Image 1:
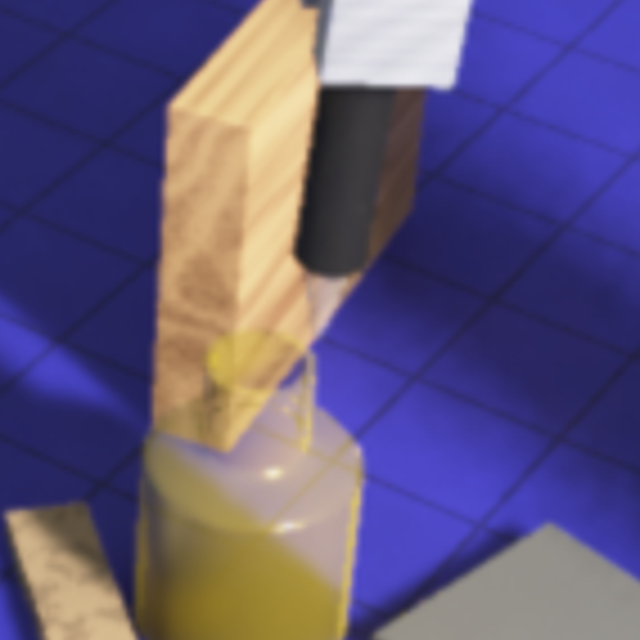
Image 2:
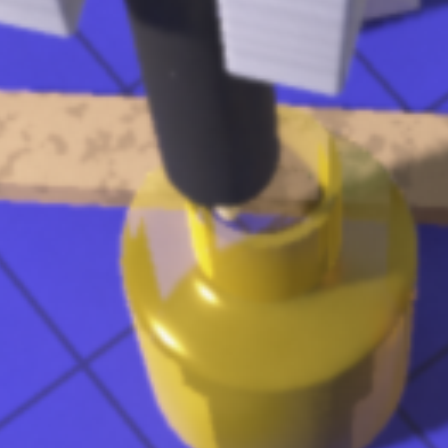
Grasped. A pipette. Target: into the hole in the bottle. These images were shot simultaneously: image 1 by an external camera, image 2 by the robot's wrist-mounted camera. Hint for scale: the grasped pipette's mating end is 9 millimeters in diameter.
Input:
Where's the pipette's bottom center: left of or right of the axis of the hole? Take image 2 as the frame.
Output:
left

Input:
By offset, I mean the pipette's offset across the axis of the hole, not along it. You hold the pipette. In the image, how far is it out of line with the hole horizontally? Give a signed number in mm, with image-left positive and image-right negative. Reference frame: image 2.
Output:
+4.5 mm

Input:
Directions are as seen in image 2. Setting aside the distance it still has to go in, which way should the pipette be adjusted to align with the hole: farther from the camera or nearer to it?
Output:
Farther

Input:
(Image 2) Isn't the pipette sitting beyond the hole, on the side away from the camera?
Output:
No

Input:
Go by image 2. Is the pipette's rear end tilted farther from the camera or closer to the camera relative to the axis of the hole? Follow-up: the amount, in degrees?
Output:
closer, 3 deg

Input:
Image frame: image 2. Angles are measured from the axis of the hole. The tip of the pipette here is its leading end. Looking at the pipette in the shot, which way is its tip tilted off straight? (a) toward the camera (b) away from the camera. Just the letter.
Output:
b

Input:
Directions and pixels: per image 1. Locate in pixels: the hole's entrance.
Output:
(260, 362)

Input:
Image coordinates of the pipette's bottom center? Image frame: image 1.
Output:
(316, 334)

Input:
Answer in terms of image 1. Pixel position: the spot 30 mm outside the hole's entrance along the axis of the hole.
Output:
(271, 228)

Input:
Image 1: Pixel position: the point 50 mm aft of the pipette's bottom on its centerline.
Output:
(354, 100)

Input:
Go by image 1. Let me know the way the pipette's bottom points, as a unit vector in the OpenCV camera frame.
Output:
[-0.06, 0.78, 0.62]

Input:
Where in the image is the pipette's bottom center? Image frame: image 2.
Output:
(229, 213)

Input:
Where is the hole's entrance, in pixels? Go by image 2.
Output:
(262, 173)

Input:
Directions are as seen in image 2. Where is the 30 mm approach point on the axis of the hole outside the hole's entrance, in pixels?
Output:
(250, 47)

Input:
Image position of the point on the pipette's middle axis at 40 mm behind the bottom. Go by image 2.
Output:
(205, 57)

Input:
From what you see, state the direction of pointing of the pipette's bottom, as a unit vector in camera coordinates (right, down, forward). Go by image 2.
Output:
[0.00, 0.24, 0.97]

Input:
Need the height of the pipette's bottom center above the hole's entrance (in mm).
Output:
7.2 mm

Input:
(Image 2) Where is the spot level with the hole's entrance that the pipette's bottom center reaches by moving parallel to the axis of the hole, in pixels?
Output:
(233, 238)

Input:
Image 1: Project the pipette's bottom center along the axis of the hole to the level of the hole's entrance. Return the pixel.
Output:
(313, 365)

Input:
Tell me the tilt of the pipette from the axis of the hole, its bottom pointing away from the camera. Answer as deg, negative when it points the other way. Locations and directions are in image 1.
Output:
-1
